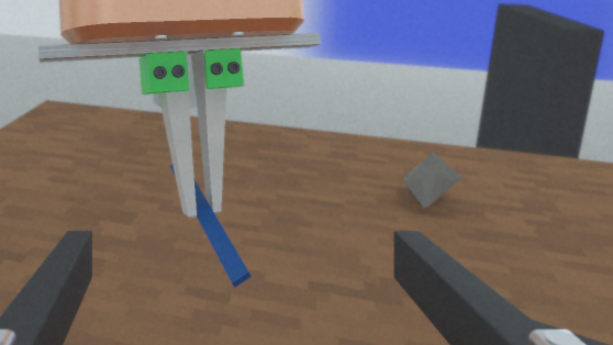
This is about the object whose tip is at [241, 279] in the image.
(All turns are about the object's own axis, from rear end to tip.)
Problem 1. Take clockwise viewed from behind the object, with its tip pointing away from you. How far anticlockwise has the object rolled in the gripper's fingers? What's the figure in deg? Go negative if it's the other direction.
-27
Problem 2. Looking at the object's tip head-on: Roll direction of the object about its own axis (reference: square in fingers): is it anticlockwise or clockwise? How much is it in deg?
Anticlockwise, 27°
